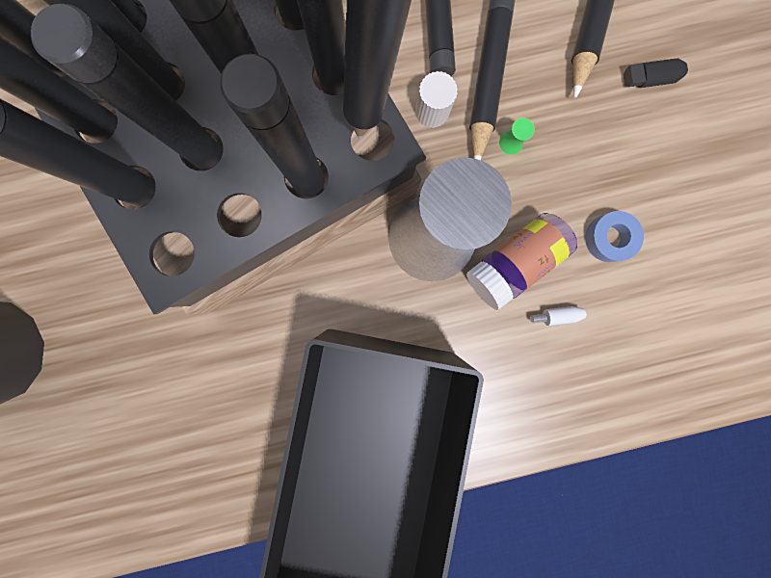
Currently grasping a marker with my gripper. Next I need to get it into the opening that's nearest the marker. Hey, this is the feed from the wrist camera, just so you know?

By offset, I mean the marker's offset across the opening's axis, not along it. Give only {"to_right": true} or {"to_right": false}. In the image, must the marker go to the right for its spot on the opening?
{"to_right": true}
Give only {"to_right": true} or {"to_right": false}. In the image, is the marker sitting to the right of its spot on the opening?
{"to_right": false}
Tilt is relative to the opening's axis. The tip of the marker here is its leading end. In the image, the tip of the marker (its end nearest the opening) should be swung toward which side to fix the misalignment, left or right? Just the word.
right
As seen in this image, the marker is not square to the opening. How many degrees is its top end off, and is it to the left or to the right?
6 degrees, to the right
